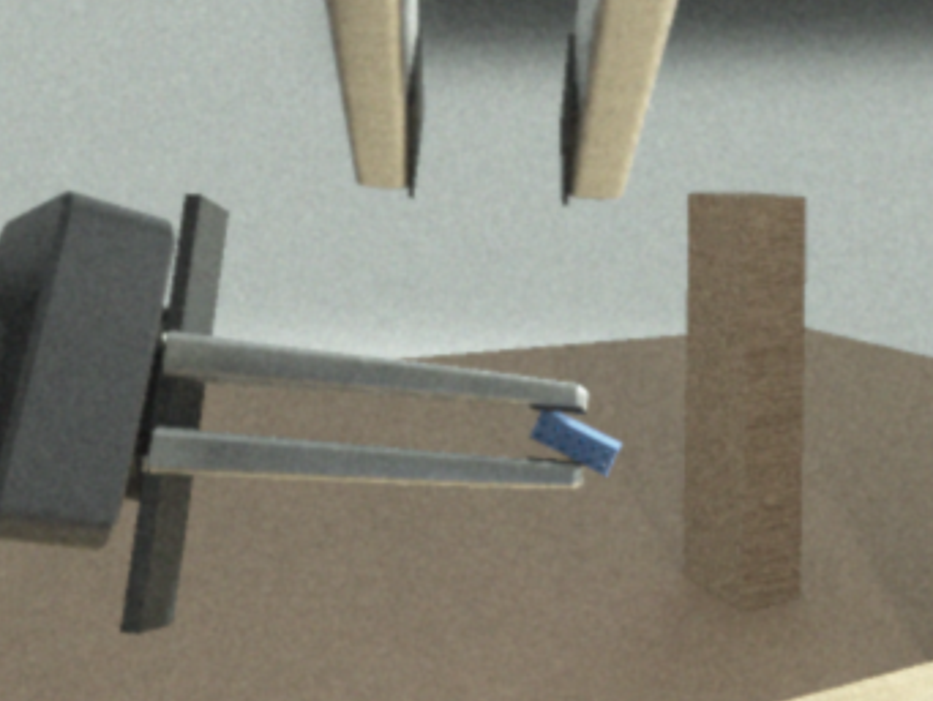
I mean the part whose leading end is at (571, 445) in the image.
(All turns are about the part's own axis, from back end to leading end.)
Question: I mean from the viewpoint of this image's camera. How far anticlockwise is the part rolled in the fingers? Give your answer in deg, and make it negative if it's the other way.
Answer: -22
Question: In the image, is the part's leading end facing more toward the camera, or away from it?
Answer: toward
